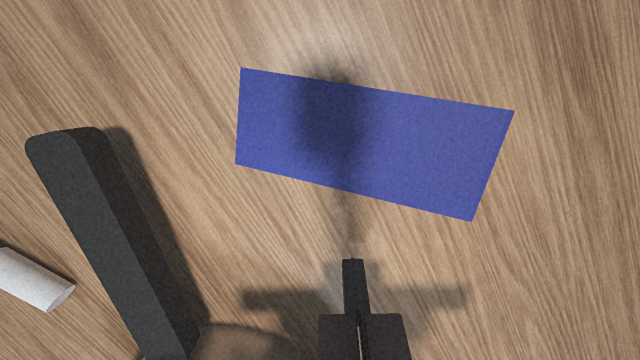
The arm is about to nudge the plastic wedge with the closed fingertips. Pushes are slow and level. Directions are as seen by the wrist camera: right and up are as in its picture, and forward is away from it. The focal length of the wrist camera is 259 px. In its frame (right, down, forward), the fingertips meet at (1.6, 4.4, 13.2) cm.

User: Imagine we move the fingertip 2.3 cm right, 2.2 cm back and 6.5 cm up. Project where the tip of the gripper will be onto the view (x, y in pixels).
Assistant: (412, 130)

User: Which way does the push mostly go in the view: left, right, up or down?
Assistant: up

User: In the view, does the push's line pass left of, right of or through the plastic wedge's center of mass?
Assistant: Right of it

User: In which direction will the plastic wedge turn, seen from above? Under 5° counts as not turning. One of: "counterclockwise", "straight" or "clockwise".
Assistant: counterclockwise
